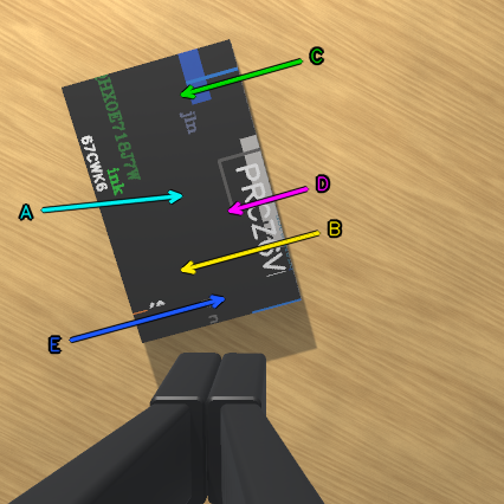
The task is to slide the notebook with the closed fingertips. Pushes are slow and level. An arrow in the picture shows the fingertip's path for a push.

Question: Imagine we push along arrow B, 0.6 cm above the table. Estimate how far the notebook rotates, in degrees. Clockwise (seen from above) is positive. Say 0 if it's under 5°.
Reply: 38
